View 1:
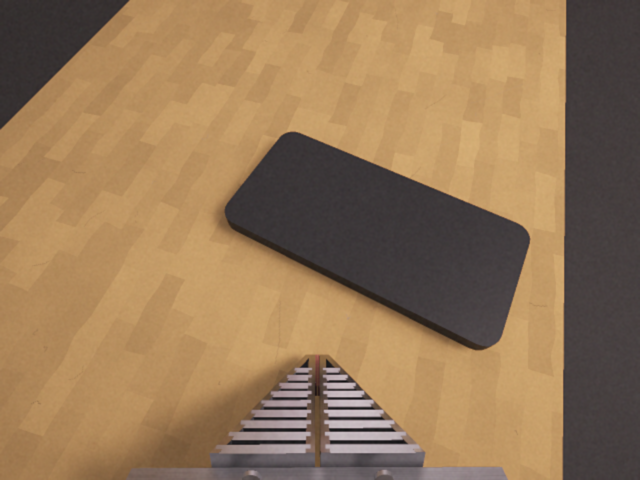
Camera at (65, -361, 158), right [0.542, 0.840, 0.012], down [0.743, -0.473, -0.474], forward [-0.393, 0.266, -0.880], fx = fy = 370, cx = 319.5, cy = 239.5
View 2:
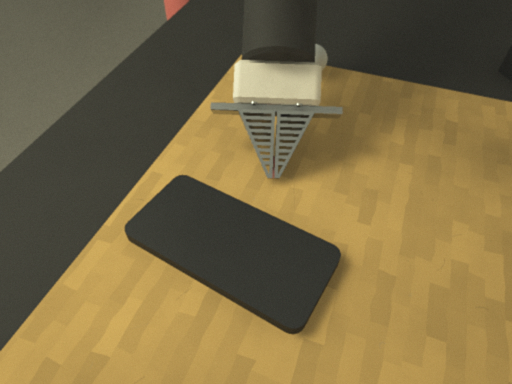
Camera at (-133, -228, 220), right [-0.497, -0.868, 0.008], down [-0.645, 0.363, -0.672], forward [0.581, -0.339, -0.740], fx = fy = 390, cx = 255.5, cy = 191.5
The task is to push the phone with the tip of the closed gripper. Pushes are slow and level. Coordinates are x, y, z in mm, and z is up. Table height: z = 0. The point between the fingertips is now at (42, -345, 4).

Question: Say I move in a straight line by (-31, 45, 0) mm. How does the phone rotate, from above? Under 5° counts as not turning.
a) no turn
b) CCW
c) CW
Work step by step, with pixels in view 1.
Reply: The push goes from (317, 359) to (363, 248).
In view 1, it goes mostly up.
The center of mass is at (373, 226).
The push's line passes through the center of mass.
Pushing up, through the center of mass, slides it with almost no turn.
Answer: a
